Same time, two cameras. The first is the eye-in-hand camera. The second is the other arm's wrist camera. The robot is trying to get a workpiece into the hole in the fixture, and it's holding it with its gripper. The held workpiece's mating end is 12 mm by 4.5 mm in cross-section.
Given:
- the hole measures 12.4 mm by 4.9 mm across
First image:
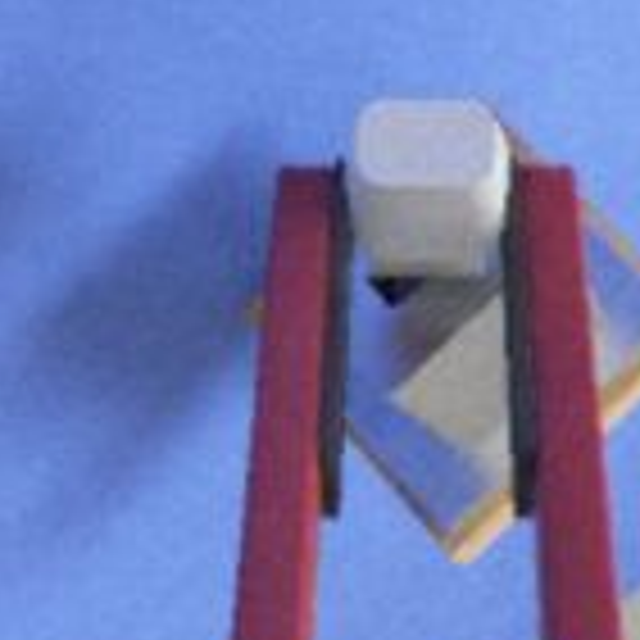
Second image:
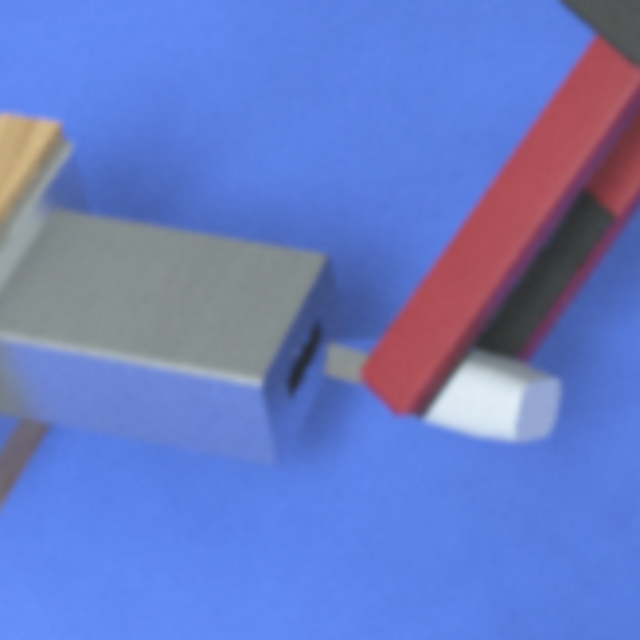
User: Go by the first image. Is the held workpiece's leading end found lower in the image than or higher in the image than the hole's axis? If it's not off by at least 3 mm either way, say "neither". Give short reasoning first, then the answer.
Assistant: Tip at (426, 254), hole at (419, 256)
Gap along the axis ≈ 7.5 mm
Pushed straight in, it lands at (441, 272)
Its miss has a component of 17.0 px toward the bottom of the picture
Scale that way ≈ 8.99 px/mm
Offset = 17.0 / 8.99 = 1.9 mm
Answer: neither
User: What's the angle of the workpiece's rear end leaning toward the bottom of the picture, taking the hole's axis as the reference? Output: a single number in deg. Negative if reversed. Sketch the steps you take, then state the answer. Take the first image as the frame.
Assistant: Tip at (426, 254)
30 mm back along its center line: (426, 147)
If it were straight, that would be at (354, 168)
The difference has a component of 18.3 px toward the top of the picture
At about 10.89 px/mm, that's 18.3 / 10.89 = 1.7 mm
Its rear end leans asin(1.7 / 30) = 3° that way, so its tip points toward the bottom of the picture
Answer: -3
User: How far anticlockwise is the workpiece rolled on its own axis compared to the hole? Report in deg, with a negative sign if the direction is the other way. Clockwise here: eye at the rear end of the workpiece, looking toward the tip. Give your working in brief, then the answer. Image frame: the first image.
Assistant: Across its tip, its midline runs from (368, 254) to (484, 254)
Matched to the hole, that would run from (382, 291) to (469, 218)
So it's rolled about 41° clockwise
Answer: -41
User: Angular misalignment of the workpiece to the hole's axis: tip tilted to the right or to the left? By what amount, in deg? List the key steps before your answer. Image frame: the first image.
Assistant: Tip at (426, 254)
30 mm back along its center line: (426, 147)
If it were straight, that would be at (354, 168)
The difference has a component of 70.2 px to the right
At about 11.18 px/mm, that's 70.2 / 11.18 = 6.3 mm
Its rear end leans asin(6.3 / 30) = 12° that way, so its tip points to the left
Answer: 12° left
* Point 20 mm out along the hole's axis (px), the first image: (375, 204)
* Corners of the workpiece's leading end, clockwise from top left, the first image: (369, 234), (484, 234), (484, 275), (368, 275)
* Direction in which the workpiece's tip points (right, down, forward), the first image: [0.00, 0.38, 0.92]
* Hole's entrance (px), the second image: (304, 358)
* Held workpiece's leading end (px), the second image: (348, 355)
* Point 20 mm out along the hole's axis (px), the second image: (434, 381)
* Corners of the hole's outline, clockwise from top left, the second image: (318, 315), (322, 338), (290, 402), (285, 379)
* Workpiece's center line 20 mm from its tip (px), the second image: (467, 390)
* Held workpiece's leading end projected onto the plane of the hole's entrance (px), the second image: (300, 347)
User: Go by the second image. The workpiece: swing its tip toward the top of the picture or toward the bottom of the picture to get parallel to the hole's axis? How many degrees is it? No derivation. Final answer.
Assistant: 5° down
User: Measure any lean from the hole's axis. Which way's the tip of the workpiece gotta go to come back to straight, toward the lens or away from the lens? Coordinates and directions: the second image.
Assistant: Toward
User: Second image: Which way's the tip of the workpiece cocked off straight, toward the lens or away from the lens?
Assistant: Away
